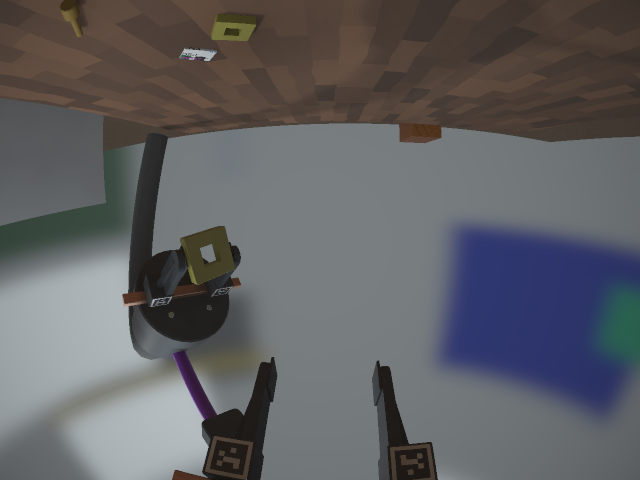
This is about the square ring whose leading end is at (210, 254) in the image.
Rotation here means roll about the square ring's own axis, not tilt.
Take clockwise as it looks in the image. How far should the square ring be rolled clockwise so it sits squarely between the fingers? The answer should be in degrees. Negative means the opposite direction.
13
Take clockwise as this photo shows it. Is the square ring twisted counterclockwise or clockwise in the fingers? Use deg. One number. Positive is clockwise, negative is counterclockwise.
-13
